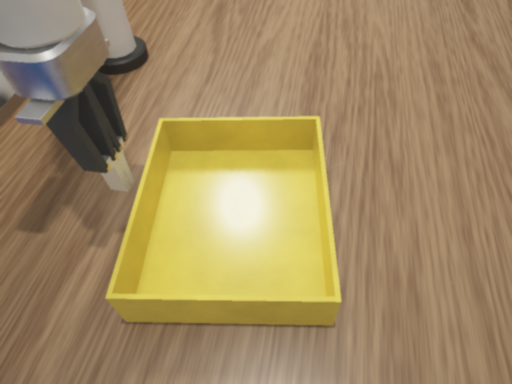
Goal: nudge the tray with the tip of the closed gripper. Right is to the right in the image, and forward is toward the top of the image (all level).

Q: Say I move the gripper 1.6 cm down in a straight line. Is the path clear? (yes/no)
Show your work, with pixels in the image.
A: Path of the gripper's tip: (122, 184) to (127, 194)
Height above the table: 4.2 cm to 2.6 cm
Nothing is in the way.
Answer: yes
